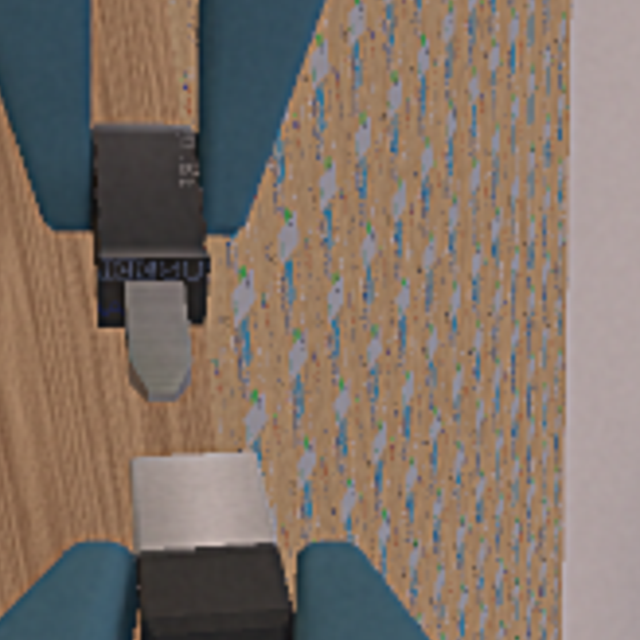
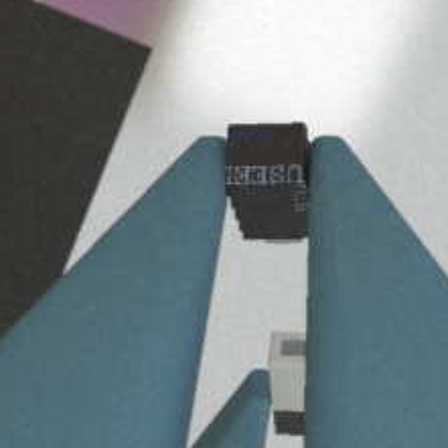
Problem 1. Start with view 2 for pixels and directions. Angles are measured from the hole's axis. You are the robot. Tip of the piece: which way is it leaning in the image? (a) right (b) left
a
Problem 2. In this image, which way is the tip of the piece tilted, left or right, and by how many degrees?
Right, 3 degrees
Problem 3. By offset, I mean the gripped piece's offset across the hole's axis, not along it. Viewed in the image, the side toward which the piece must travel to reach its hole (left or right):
Right
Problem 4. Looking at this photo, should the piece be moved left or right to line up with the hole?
It should be moved right.
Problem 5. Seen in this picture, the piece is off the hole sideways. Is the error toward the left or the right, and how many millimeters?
Toward the left, 1 mm
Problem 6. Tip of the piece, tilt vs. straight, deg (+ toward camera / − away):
-22°
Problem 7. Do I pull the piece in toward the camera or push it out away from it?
Pull it in toward the camera, 3 mm.
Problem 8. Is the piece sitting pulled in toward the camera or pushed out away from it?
Pushed out away from the camera, 3 mm.
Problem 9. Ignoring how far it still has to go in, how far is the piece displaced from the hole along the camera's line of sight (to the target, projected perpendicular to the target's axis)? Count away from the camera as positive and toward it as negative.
+3 mm
